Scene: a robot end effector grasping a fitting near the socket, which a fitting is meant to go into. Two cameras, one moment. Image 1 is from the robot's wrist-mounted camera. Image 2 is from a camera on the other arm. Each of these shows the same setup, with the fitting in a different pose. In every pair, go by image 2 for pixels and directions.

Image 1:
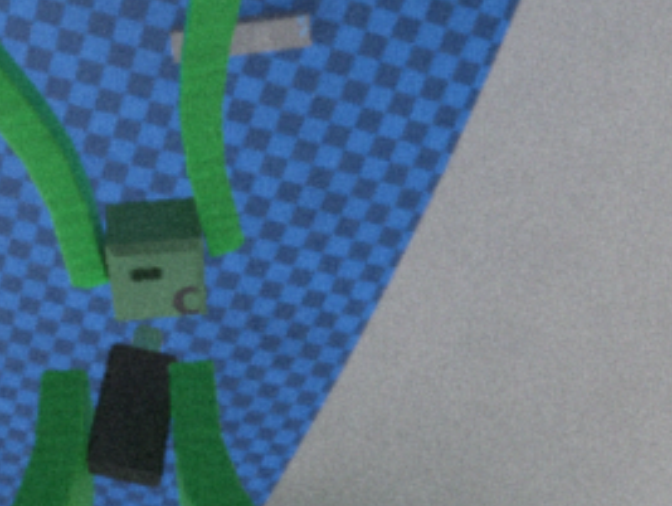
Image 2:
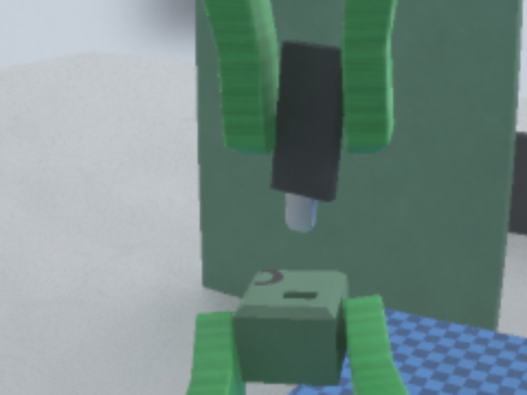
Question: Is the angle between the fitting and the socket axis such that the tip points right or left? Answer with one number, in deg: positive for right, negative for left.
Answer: -8

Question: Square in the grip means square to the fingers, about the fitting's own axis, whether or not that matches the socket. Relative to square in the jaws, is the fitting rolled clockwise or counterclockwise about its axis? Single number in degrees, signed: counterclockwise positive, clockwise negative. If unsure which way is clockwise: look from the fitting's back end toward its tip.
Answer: -17

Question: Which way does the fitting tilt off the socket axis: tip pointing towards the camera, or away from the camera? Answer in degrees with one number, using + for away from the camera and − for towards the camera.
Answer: 2

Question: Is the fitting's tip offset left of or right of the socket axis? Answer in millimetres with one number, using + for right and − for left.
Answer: 0.7

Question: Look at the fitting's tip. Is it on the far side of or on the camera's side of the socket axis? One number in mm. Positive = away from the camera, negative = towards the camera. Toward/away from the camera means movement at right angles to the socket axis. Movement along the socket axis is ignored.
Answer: 3.4
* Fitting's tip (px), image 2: [299, 229]
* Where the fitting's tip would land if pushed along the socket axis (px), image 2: [302, 287]

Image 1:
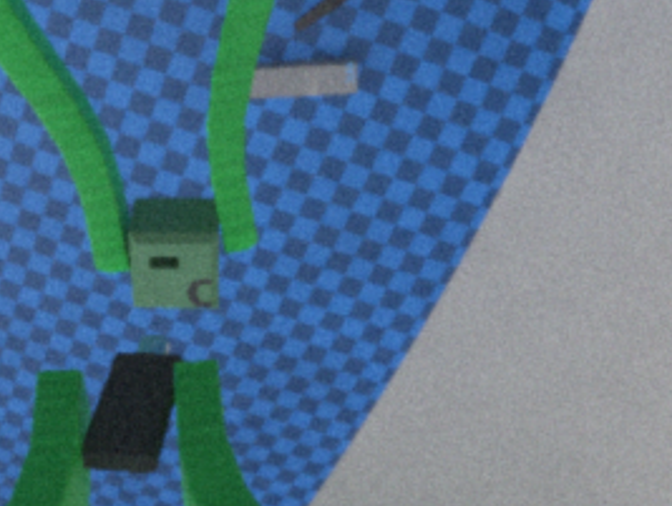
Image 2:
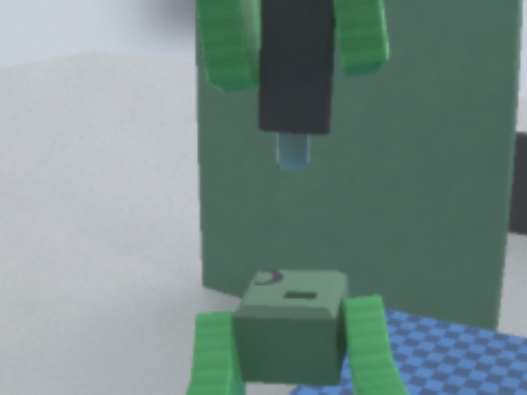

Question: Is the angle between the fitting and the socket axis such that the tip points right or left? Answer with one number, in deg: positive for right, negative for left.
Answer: -5

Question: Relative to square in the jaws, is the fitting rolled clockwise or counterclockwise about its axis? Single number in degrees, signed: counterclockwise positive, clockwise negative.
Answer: 0

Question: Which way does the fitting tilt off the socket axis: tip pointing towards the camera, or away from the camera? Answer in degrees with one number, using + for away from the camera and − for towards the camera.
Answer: 5

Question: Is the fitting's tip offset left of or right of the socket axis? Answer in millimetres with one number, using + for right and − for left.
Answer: 0.1

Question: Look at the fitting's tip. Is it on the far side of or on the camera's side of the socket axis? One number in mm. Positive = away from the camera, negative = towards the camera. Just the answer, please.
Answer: 0.3
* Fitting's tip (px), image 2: [292, 169]
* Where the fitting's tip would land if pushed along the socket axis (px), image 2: [300, 294]

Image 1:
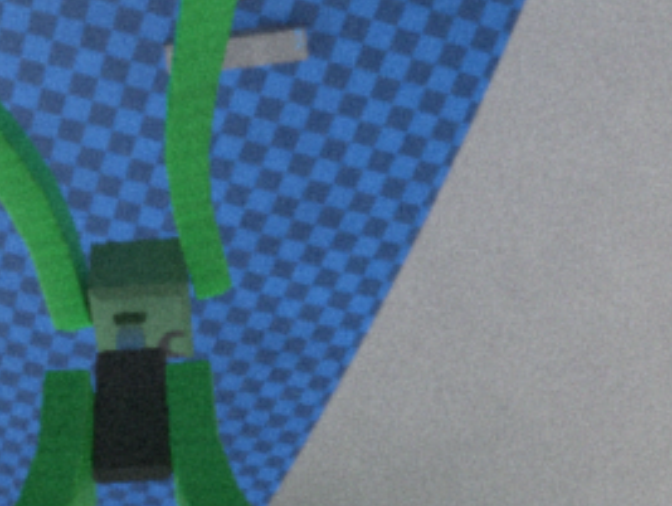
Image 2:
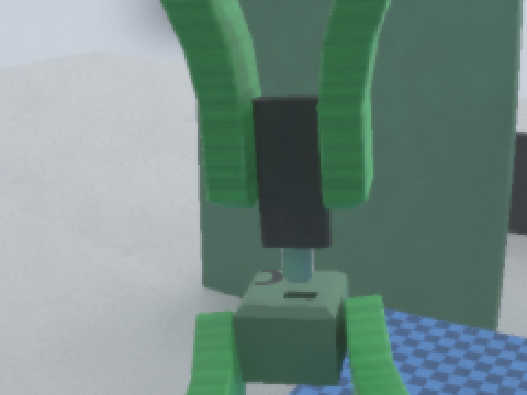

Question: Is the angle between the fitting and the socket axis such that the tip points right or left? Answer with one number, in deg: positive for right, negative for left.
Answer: 0

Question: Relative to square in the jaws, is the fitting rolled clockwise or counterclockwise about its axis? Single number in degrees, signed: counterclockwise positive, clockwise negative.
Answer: 0

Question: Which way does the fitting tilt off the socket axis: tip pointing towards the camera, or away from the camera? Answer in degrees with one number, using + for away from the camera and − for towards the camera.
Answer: 0

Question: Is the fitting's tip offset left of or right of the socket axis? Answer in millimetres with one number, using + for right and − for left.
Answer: 0.0

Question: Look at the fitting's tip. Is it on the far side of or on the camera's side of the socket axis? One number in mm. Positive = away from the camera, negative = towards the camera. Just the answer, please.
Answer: 0.0
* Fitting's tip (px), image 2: [299, 281]
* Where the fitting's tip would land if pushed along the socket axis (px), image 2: [299, 295]

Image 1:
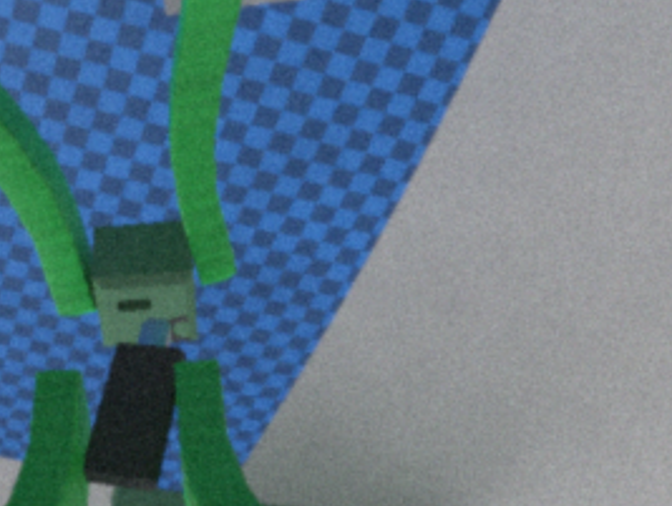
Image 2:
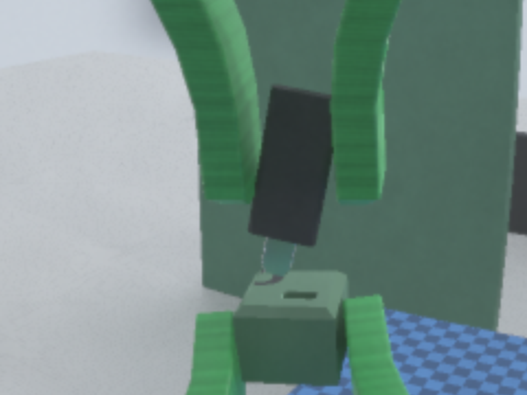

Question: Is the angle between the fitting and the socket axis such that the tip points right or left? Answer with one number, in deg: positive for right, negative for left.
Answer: -13

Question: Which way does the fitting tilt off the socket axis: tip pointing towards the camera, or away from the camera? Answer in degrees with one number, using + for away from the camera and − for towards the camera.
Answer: 2

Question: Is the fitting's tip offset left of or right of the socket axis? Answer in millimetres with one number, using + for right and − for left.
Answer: -4.3

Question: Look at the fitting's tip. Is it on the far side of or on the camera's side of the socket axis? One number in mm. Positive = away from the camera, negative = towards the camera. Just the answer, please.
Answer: 0.5
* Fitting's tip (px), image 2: [275, 273]
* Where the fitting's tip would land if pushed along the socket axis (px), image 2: [276, 295]

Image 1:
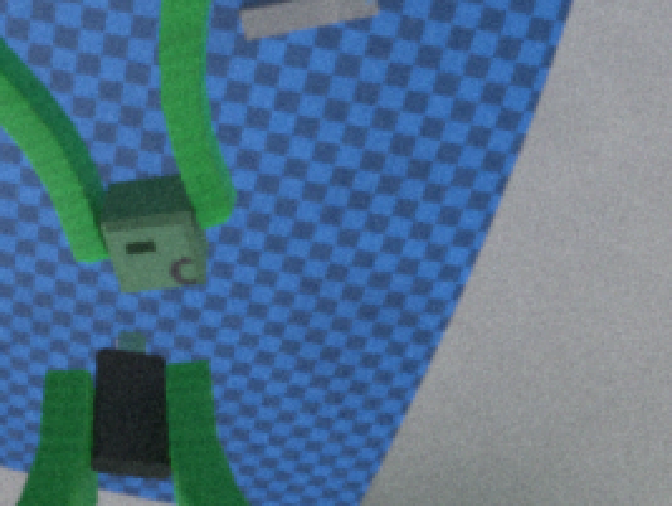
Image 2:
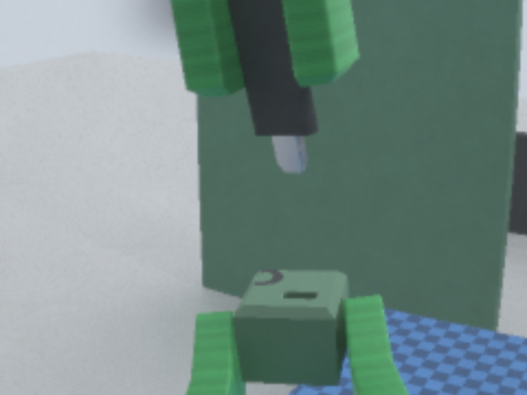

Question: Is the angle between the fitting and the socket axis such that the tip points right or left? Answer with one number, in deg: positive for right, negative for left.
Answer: 8

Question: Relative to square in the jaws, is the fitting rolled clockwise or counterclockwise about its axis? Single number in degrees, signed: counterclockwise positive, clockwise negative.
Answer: -16

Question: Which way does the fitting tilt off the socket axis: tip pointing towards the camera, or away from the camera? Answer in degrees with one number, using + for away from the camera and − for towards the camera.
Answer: 4

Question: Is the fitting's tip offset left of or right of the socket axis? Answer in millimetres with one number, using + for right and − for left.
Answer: 0.4

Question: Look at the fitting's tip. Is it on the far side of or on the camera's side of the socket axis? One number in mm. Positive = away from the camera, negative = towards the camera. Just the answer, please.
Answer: 1.9
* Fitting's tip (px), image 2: [294, 171]
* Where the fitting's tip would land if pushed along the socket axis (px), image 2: [301, 290]
